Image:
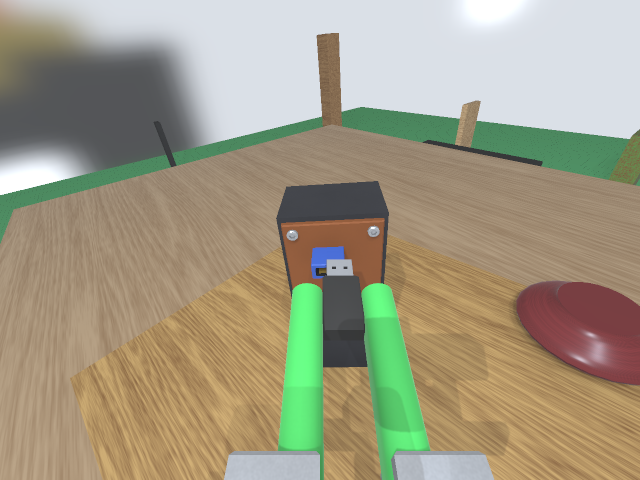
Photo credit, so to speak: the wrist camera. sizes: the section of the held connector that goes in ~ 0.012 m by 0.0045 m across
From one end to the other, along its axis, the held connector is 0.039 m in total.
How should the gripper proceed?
Tilt the held connector's tail end 7 deg to the near side, pivoting on its tip. Roll it 5 deg counterclockwise, as seen from its tail end. Shift the held connector 5.2 mm left and 6.5 mm to the far side. Then guide it straight in.
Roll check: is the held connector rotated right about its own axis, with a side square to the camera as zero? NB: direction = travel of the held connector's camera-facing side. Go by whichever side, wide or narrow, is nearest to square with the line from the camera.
Yes
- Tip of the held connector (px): x=338, y=262
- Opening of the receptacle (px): x=328, y=271
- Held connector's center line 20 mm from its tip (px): x=341, y=295
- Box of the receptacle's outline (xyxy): [315, 267, 341, 276]
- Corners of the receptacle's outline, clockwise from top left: x=315, y=268, x=340, y=267, x=341, y=275, x=316, y=276
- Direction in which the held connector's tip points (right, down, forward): [0.00, -0.66, 0.75]
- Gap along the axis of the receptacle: 0.6 mm
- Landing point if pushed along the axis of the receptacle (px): x=338, y=261
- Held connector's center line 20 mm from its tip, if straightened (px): x=339, y=291
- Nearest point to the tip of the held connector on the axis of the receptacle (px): x=328, y=272
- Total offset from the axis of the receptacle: 8.3 mm
